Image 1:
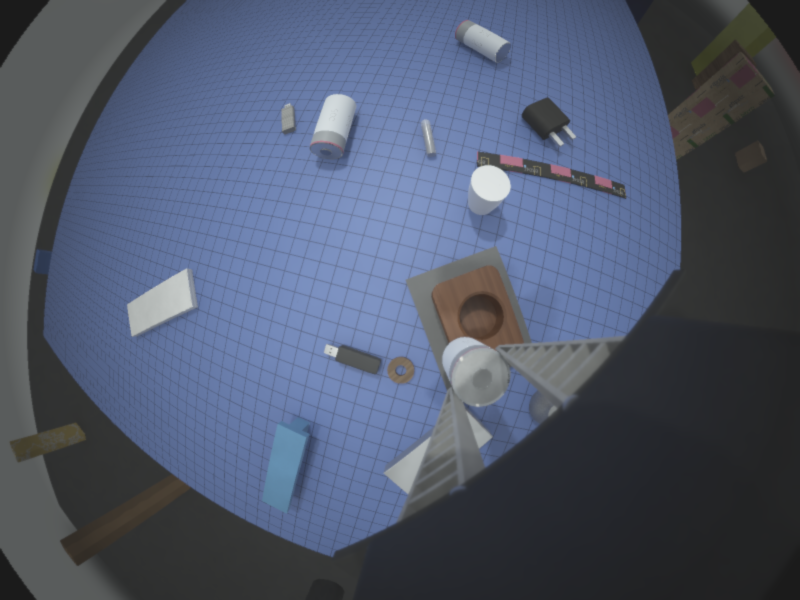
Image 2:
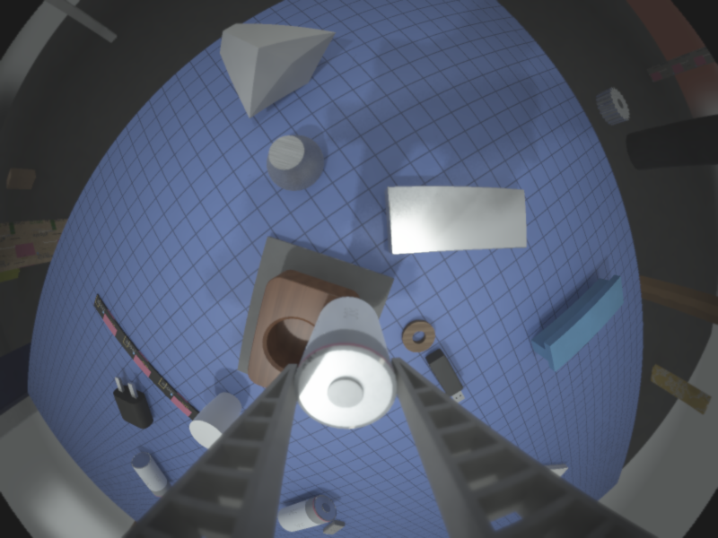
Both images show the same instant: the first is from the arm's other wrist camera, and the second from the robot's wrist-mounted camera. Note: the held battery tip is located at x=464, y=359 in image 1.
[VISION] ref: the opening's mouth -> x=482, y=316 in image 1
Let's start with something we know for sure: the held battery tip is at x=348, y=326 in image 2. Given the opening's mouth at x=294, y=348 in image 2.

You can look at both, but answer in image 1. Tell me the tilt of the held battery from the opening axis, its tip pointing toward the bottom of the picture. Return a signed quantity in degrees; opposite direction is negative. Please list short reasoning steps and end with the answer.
Tip at x=464, y=359
50 mm back along its center line: x=477, y=373
If it were straight, that would be at x=476, y=372
The difference has a component of 1.2 px toward the bottom of the picture
At about 1.7 px/mm, that's 1.2 / 1.7 = 0.7 mm
Its back end leans asin(0.7 / 50) = 1° that way, so its tip points toward the top of the picture
Answer: -1
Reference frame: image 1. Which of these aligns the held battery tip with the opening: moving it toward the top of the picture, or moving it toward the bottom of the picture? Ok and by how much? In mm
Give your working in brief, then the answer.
Tip at x=464, y=359, opening at x=482, y=316
Gap along the axis ≈ 3.0 mm
Pushed straight in, it lands at x=463, y=358
Its miss has a component of 41.5 px toward the bottom of the picture
Scale that way ≈ 1.33 px/mm
Offset = 41.5 / 1.33 = 31.2 mm
Answer: up, 31.2 mm
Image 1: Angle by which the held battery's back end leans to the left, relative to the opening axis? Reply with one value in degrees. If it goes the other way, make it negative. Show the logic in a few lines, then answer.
Tip at x=464, y=359
50 mm back along its center line: x=477, y=373
If it were straight, that would be at x=476, y=372
The difference has a component of 1.0 px to the right
At about 1.69 px/mm, that's 1.0 / 1.69 = 0.6 mm
Its back end leans asin(0.6 / 50) = 1° that way, so its tip points to the left
Answer: -1
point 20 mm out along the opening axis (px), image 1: x=488, y=317
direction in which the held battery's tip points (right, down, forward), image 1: [0.07, 0.01, 1.00]
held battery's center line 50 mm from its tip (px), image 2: x=345, y=374
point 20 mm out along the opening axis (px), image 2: x=286, y=365
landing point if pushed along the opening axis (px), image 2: x=348, y=324
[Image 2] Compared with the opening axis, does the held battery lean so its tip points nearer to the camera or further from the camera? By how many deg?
further, 1 degree
